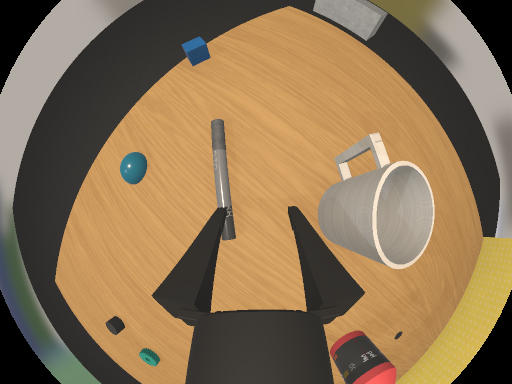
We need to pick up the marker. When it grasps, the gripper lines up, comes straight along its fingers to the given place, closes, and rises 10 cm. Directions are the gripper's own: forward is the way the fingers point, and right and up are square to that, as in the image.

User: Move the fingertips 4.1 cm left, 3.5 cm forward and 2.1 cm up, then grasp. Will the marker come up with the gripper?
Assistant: Yes

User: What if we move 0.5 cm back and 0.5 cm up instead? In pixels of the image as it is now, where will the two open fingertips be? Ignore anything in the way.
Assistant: [225, 208] and [289, 207]

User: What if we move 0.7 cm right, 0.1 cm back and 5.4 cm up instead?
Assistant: [227, 159] and [300, 158]
